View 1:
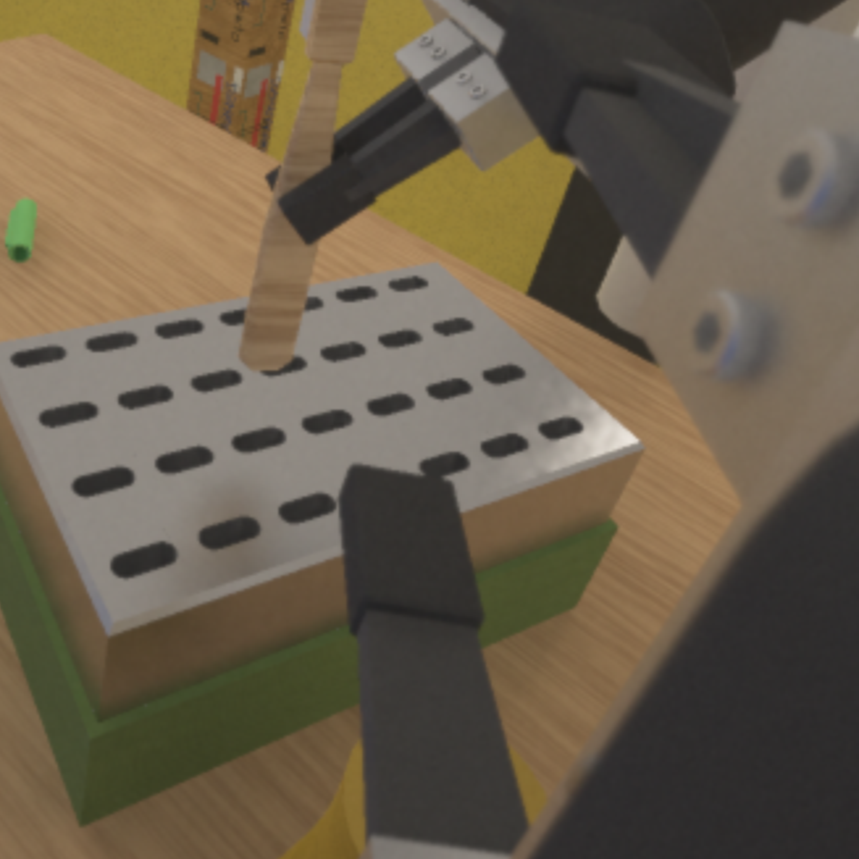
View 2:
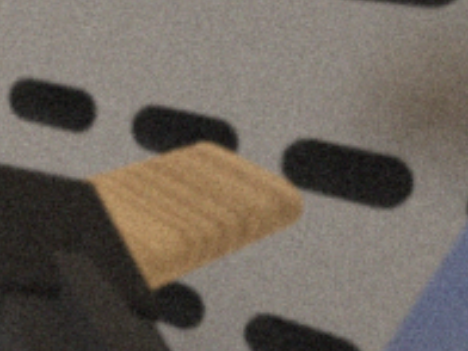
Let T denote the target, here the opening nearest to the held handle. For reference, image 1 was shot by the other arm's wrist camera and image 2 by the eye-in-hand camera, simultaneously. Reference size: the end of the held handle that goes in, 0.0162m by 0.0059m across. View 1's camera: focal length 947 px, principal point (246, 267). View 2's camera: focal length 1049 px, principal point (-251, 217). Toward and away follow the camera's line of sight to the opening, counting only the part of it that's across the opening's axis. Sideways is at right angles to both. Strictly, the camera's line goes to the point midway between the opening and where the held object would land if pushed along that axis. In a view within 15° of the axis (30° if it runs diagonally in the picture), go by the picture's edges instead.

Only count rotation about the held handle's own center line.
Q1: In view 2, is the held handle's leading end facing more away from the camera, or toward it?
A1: away
